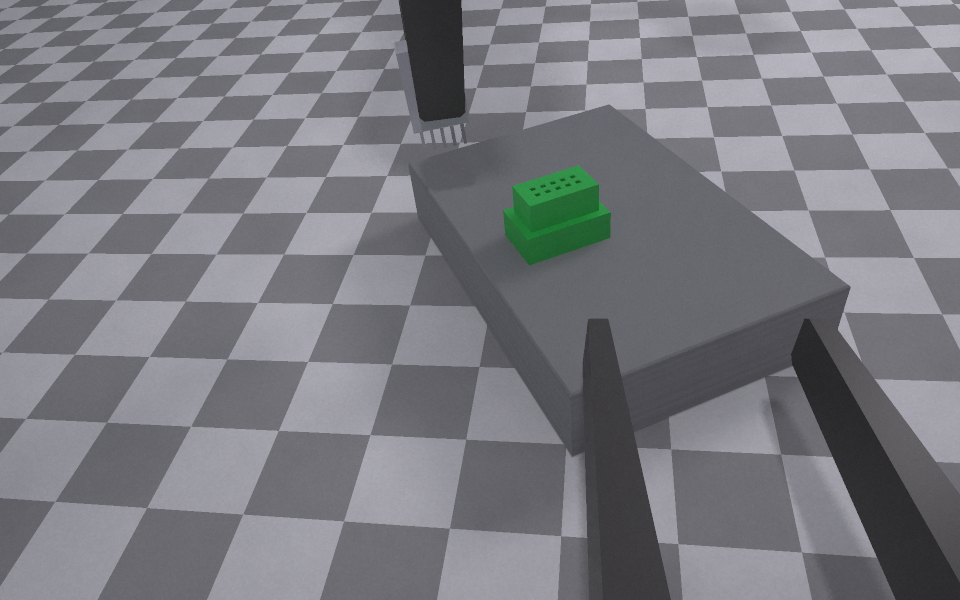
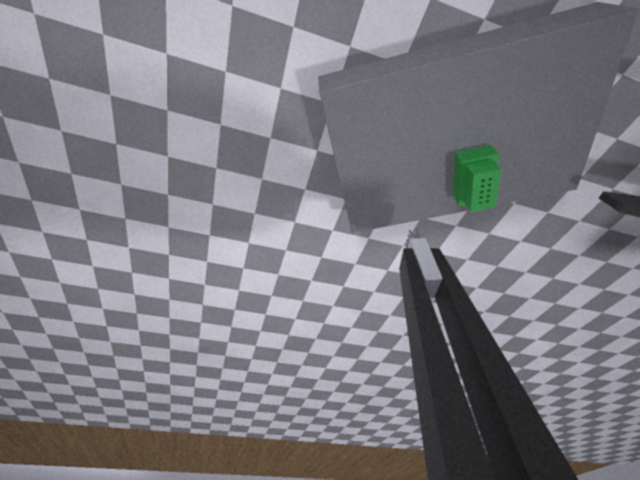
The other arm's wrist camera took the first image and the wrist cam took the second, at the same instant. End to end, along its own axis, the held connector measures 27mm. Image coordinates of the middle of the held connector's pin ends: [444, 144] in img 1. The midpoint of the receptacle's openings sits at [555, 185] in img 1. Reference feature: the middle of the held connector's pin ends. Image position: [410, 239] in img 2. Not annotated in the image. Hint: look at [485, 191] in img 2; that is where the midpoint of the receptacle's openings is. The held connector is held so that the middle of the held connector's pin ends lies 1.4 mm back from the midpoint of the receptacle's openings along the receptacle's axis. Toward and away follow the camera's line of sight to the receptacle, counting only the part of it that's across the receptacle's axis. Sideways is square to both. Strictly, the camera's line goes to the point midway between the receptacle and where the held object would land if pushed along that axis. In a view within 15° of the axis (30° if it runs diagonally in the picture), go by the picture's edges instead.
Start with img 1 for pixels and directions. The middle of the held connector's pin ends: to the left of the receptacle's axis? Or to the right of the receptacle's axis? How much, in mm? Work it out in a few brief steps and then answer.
Tip at [444, 144], receptacle at [555, 185]
Gap along the axis ≈ 1.4 mm
Pushed straight in, it lands at [445, 149]
Its miss has a component of 105.8 px left
Scale that way ≈ 4.19 px/mm
Offset = 105.8 / 4.19 = 25.3 mm
Answer: 25.3 mm left

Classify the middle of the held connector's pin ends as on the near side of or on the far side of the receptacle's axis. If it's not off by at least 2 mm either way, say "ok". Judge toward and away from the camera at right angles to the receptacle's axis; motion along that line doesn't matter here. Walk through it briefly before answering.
Img 1: tip at [444, 144], receptacle at [555, 185]
Img 2: tip at [410, 239], receptacle at [485, 191]
Let g be the gap along the axis, d the offset away from img 1's camera, and s the offset to the right in img 1
s ≈ -25.2 mm
In img 1 it looks 11.5 mm out along the axis: 0.84 g + 0.53 d + 0.05 s = 11.5
In img 2 it looks 0.2 mm out along the axis: 0.68 g - 0.58 d - 0.46 s = 0.2
Solving: g = 1.6 mm, d = 21.5 mm
Answer: far side

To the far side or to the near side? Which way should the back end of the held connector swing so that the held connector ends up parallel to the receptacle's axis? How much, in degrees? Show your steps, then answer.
If it were straight, the held connector would be seen about 62° from end-on
It's seen about 60° from end-on
Its back end leans 62 - 60 = 2° to the near side, so its tip points to the far side
Answer: 2° to the far side

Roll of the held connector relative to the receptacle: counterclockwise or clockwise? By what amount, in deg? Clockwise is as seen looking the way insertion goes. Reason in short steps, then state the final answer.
Across its tip, its midline runs from [423, 148] to [466, 139]
Matched to the receptacle, that would run from [424, 151] to [464, 137]
So it's rolled about 13° clockwise
Answer: 13° clockwise
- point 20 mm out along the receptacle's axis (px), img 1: [552, 103]
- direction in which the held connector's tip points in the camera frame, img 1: [0.14, 0.72, 0.68]
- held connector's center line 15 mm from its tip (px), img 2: [420, 266]
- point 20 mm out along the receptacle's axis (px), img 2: [510, 225]
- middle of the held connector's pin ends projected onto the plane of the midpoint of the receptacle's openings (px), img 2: [409, 237]
